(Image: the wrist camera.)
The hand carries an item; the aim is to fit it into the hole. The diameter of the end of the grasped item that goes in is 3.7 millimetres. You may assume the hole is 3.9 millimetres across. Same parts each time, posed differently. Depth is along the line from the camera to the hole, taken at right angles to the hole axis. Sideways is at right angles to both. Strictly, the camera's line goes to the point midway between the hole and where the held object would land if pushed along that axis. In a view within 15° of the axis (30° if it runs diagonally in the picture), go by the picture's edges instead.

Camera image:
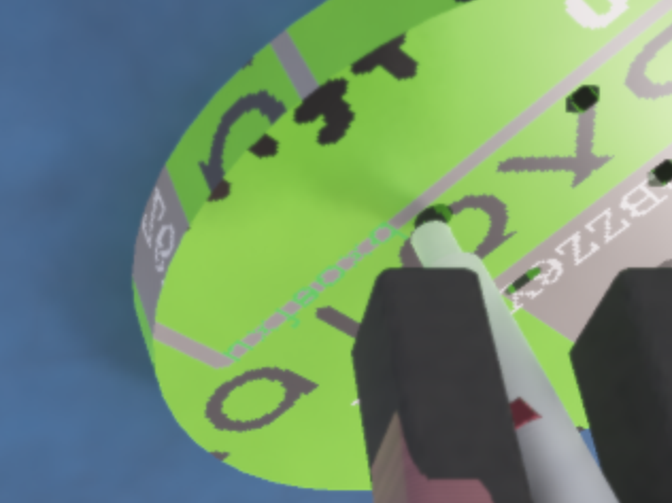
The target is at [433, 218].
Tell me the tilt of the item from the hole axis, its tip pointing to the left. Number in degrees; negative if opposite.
-3
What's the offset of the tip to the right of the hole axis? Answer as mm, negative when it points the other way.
-1.0

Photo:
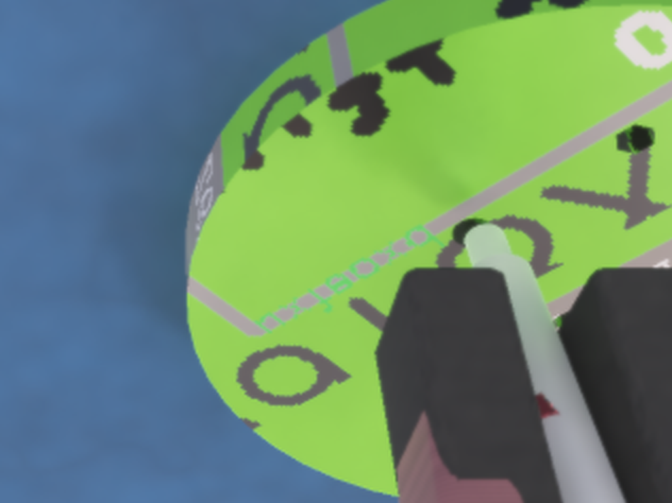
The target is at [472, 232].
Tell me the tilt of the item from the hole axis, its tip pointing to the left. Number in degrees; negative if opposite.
3
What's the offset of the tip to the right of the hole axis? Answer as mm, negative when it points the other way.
0.9

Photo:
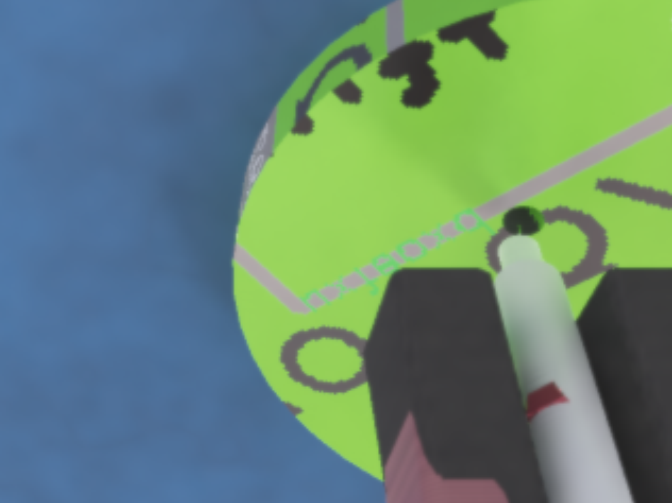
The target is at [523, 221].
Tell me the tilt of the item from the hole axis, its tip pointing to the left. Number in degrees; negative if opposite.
5
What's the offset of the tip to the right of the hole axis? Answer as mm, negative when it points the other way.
-0.8

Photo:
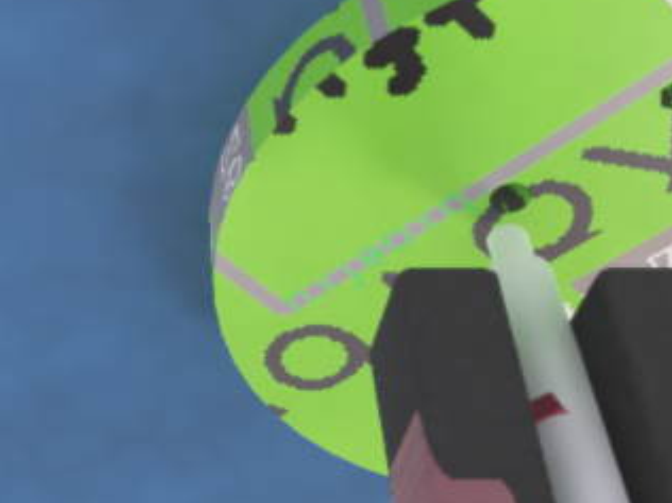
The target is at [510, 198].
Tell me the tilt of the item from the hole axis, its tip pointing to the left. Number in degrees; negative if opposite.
-2
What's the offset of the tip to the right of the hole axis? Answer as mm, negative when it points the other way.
-1.4

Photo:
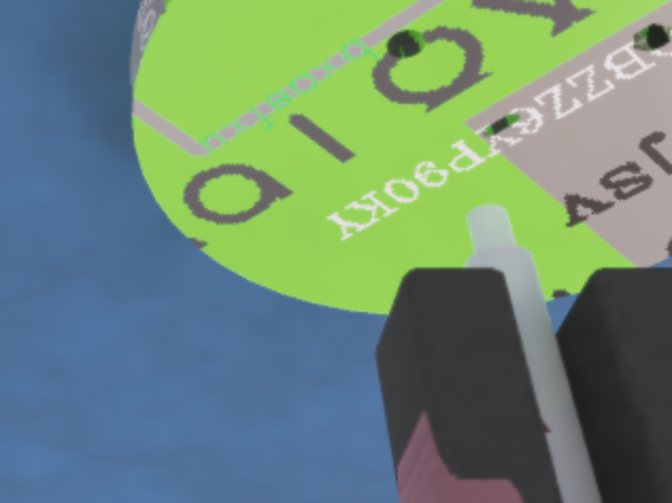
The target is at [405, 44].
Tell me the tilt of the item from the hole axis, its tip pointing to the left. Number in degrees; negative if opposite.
-2
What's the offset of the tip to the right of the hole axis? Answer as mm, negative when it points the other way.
2.7

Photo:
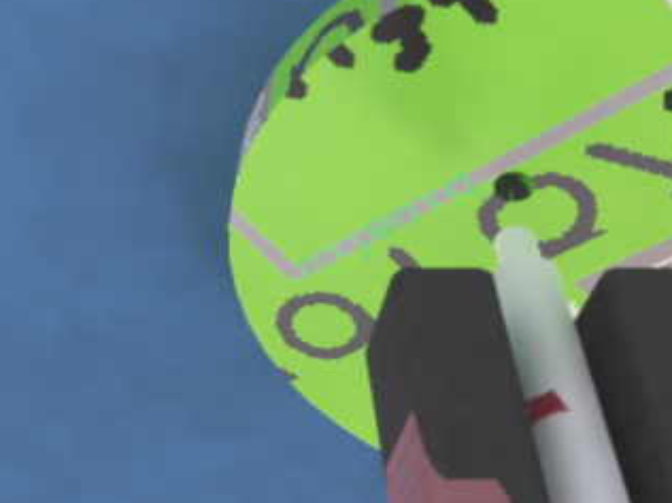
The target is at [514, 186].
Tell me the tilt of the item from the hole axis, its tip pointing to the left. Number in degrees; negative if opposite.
6
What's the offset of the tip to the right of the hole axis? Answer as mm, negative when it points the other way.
-0.5

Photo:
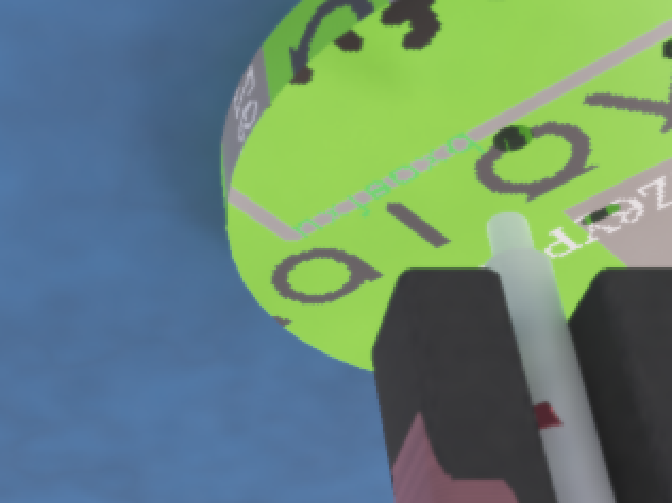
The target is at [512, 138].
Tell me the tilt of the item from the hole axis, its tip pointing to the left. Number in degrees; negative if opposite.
-3
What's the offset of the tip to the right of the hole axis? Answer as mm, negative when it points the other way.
-2.9

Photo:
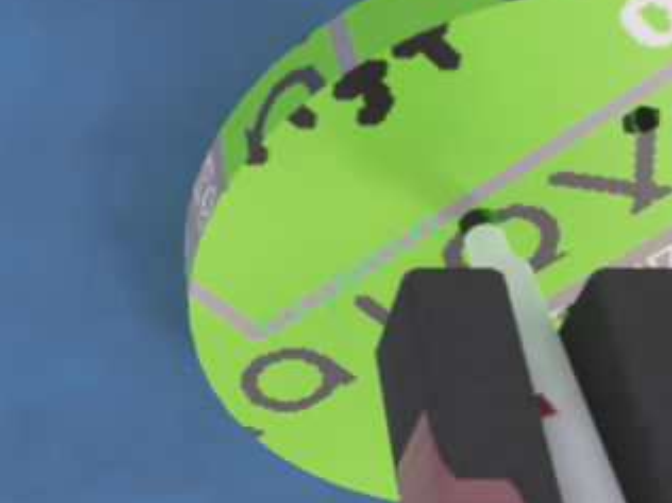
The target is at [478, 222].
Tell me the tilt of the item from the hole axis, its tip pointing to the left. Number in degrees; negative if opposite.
0
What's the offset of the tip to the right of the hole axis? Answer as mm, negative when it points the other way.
0.0
